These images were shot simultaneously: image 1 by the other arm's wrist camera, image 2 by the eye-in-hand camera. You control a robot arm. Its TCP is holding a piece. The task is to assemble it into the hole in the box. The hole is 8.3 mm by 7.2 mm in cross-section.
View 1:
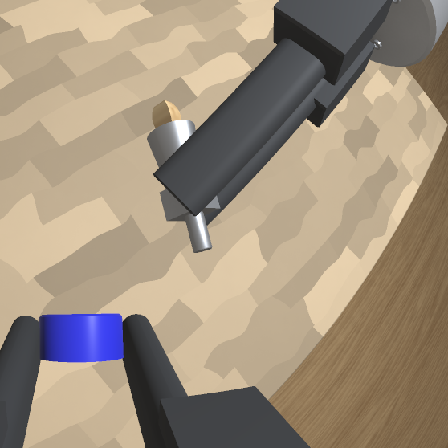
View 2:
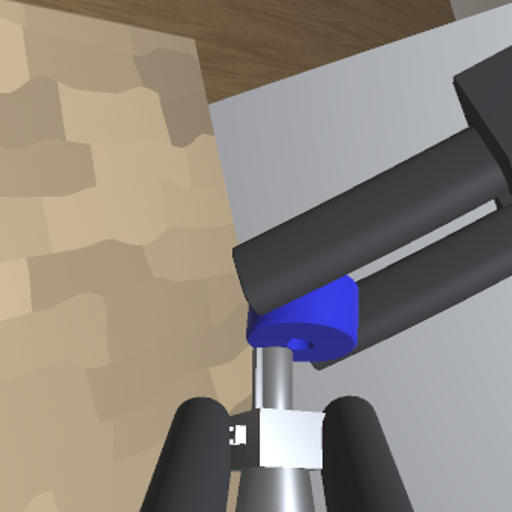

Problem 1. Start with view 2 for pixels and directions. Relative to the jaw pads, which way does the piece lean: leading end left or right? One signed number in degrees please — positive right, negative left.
0
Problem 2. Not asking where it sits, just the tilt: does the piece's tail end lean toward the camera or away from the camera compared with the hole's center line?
Away
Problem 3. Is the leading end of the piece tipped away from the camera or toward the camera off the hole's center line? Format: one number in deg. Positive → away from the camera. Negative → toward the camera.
-8
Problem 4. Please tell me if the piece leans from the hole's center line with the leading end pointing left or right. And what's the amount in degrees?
4 degrees left
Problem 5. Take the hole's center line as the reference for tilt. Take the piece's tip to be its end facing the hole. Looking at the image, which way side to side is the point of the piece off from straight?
Left
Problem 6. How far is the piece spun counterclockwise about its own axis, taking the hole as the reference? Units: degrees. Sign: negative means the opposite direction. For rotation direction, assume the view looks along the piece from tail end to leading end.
+37
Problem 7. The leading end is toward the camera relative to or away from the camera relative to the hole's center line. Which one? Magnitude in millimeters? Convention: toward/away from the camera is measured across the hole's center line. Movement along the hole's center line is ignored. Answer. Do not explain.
45.4 mm toward
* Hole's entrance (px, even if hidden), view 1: (78, 315)
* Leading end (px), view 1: (202, 250)
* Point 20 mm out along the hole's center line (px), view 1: (77, 261)
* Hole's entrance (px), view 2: (300, 345)
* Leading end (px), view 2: (274, 350)
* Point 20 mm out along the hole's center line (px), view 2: (295, 416)
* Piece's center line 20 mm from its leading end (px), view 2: (274, 449)
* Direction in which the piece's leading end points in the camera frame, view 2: [-0.01, -0.85, 0.53]
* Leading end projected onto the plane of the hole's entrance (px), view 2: (281, 263)
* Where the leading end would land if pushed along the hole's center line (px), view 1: (207, 307)
